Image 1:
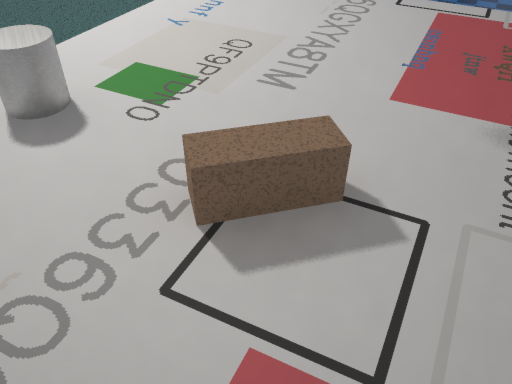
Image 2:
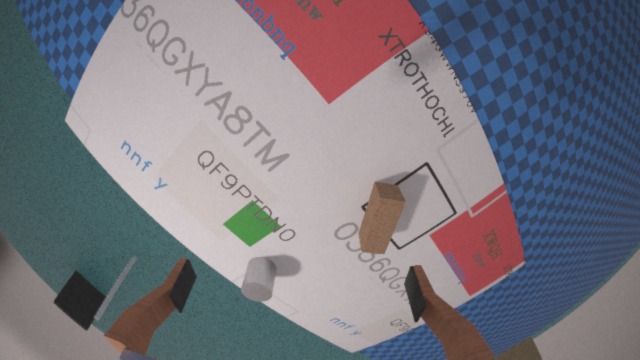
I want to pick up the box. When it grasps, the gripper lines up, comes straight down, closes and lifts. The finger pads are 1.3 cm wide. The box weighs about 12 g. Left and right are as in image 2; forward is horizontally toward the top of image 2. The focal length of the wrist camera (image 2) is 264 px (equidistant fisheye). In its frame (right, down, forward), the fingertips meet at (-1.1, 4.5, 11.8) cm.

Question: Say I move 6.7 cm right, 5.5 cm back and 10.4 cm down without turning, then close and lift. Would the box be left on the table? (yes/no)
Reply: yes
